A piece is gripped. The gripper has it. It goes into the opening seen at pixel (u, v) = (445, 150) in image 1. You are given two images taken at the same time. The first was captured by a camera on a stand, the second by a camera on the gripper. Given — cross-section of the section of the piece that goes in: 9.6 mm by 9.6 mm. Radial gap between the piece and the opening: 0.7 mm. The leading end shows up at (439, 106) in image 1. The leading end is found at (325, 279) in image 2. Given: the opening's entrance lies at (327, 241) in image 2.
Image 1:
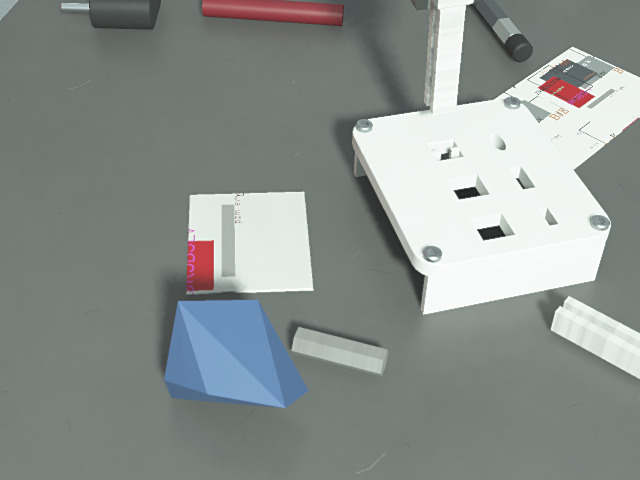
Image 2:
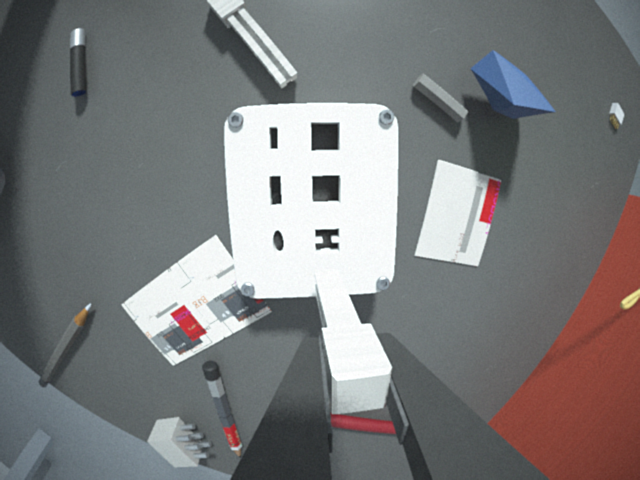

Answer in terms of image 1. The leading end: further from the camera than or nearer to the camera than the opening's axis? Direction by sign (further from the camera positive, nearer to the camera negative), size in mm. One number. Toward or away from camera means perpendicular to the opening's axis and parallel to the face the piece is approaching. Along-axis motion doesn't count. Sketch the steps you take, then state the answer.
Image 1: leading end at (439, 106), opening at (445, 150)
Image 2: leading end at (325, 279), opening at (327, 241)
Let g be the gap along the axis, d the offset away from image 1's camera, and s the offset to the right in image 1
s ≈ -4.5 mm
In image 1 it looks 16.7 mm out along the axis: 0.8 g + 0.6 d = 16.7
In image 2 it looks -5.5 mm across the axis (right is positive): -0.66 d - 0.75 s = -5.5
Solving: g = 10.8 mm, d = 13.4 mm
Answer: 13.4

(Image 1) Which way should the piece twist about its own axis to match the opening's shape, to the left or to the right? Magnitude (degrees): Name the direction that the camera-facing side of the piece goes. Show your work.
Across its leading end, its midline runs from (428, 108) to (451, 104)
Matched to the opening, that would run from (428, 108) to (451, 104)
So it's rolled about 0°
Answer: 0°

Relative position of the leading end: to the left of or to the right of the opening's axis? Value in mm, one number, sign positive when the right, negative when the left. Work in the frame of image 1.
-4.5

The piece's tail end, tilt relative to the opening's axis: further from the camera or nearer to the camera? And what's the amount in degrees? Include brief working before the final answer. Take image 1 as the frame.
Leading end at (439, 106)
30 mm back along its center line: (445, 40)
If it were straight, that would be at (448, 39)
The difference has a component of 0.7 px nearer to the camera
At about 1.42 px/mm, that's 0.7 / 1.42 = 0.5 mm
Its tail end leans asin(0.5 / 30) = 1° that way, so its leading end points further from the camera
Answer: 1° nearer

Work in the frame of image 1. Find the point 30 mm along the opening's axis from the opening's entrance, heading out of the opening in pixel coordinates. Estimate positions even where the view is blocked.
(454, 85)

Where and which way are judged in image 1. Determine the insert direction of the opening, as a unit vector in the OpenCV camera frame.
[-0.02, 0.73, 0.68]

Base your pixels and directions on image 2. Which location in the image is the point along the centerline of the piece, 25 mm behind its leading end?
(334, 307)

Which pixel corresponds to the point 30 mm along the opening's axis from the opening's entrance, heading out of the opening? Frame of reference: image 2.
(334, 264)

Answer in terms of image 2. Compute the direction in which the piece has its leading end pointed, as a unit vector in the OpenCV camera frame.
[-0.12, -0.27, 0.95]

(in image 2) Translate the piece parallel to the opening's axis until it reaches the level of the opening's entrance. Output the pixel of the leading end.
(324, 270)

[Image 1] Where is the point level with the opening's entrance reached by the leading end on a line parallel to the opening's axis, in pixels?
(436, 128)
